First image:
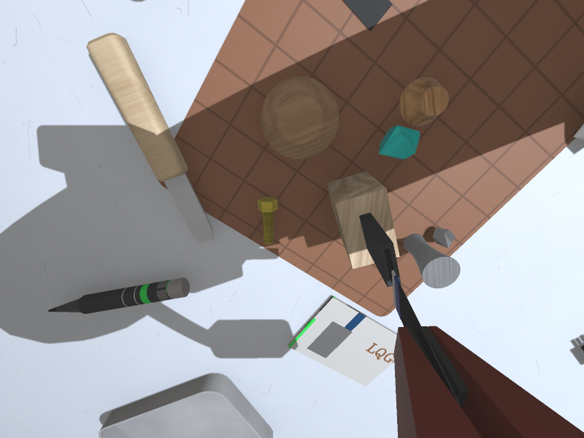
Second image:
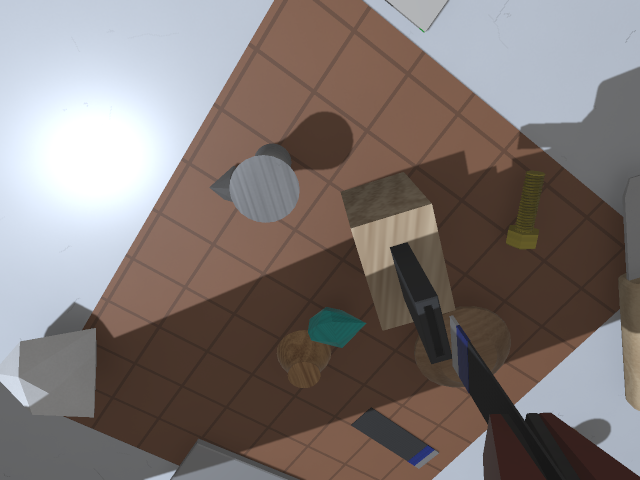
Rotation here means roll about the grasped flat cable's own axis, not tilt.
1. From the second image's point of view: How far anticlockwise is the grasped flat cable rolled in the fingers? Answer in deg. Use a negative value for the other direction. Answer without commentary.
9

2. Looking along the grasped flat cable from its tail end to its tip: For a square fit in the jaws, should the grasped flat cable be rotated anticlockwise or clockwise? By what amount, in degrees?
9° clockwise

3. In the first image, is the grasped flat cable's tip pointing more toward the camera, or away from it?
away
